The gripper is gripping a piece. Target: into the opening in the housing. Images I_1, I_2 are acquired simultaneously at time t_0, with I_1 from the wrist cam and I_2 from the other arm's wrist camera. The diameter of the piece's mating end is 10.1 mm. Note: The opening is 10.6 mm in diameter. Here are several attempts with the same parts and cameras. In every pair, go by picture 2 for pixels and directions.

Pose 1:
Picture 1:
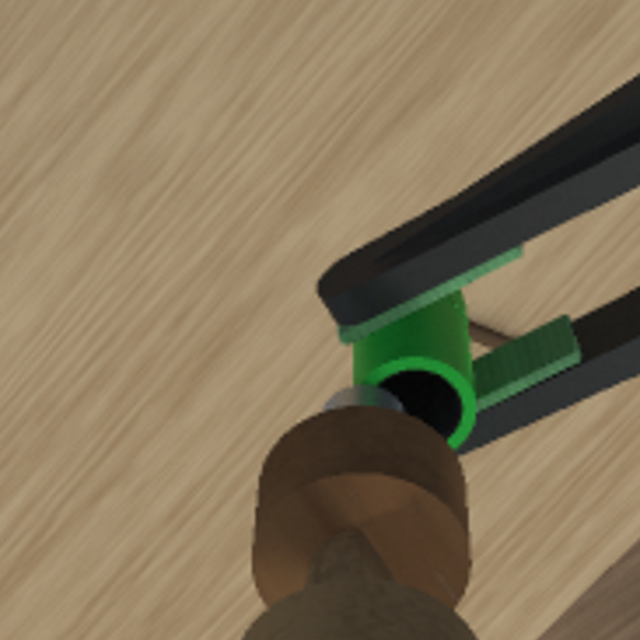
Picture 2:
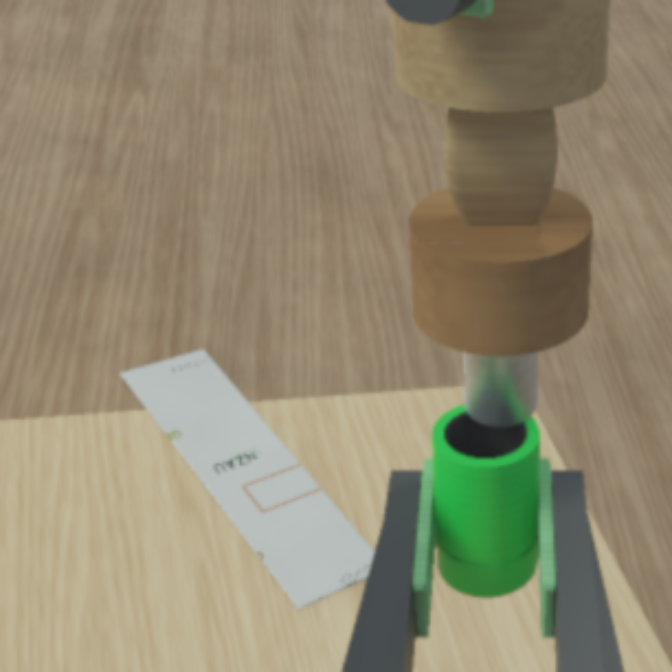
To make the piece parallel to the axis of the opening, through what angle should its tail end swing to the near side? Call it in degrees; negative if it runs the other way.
0
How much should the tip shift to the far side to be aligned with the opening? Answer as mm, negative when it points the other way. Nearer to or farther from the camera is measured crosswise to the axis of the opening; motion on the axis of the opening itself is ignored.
-6
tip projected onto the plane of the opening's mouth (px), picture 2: [500, 407]

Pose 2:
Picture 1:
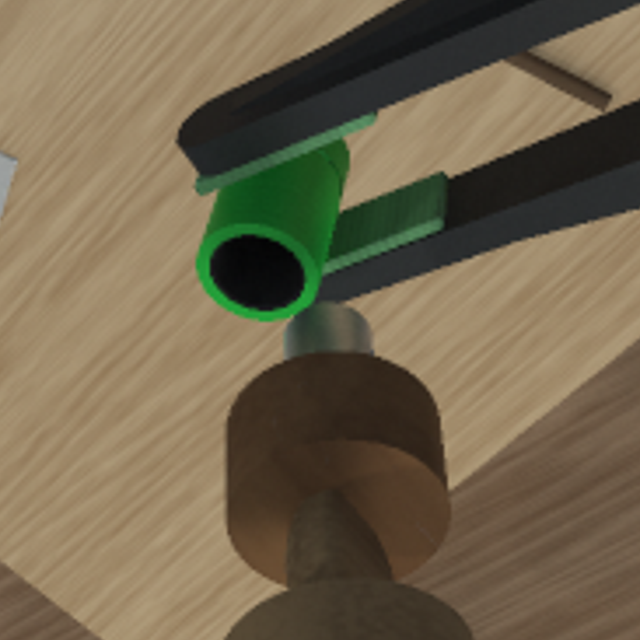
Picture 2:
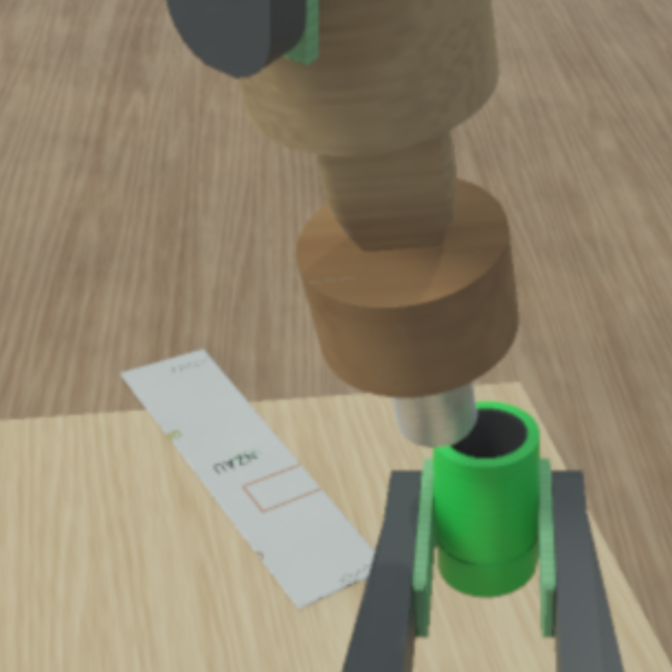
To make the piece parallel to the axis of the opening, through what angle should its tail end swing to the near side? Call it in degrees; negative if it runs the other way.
-10
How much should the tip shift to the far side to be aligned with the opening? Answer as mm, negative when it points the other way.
8
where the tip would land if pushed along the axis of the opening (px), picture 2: [439, 469]

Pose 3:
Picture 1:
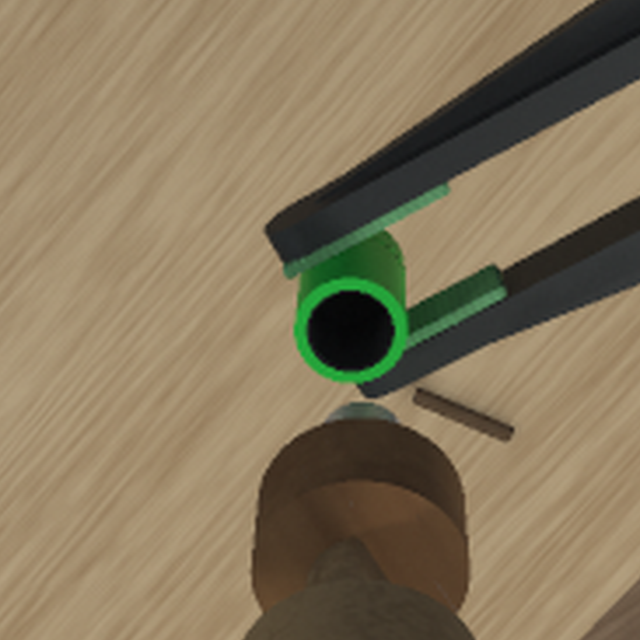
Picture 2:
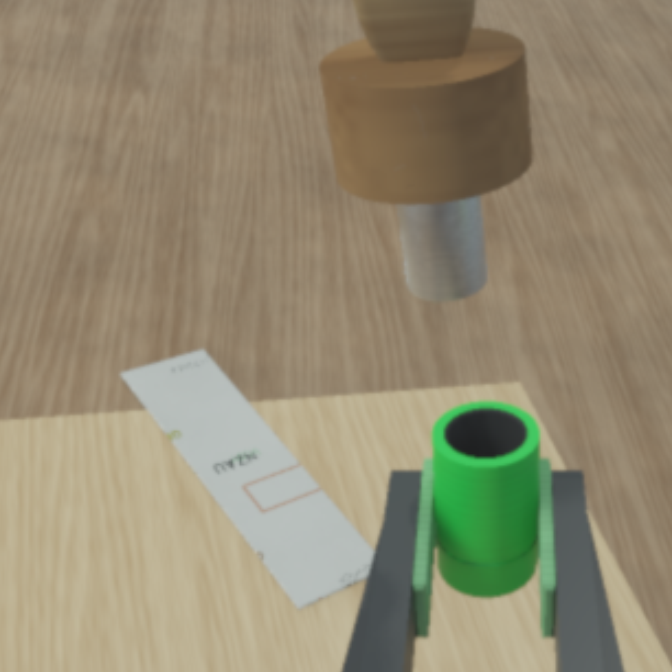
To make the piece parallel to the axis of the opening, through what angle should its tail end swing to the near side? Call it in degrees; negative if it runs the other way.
2
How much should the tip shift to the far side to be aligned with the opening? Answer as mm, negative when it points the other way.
-1
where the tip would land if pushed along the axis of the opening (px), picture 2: [452, 430]

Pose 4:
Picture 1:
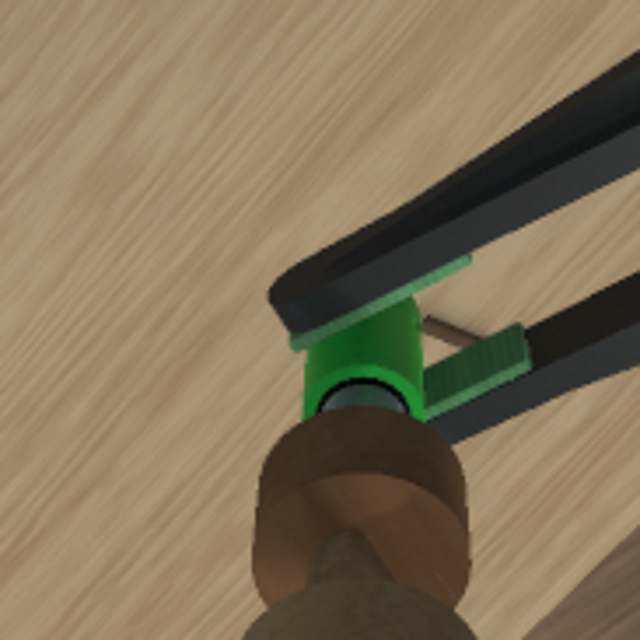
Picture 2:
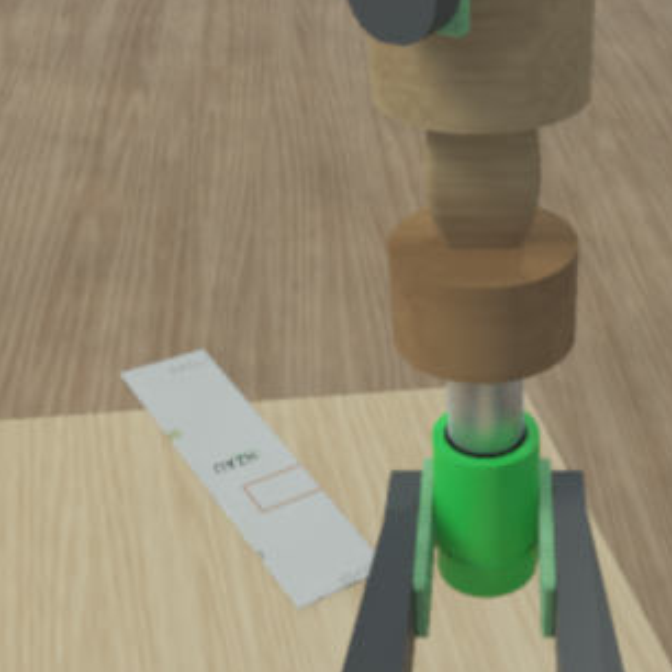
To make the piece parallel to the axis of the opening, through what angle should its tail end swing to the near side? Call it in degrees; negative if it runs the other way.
0
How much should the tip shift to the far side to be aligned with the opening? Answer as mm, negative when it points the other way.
0
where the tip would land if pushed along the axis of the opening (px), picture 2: [485, 432]
